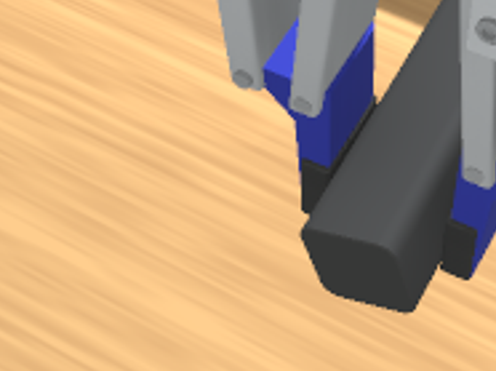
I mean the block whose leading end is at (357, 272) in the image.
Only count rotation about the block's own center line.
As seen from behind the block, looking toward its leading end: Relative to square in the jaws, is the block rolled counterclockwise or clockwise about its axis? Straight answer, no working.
Clockwise
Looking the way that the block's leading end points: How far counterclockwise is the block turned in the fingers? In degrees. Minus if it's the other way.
-17
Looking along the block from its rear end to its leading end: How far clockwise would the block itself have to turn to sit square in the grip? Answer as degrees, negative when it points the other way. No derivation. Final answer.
-17
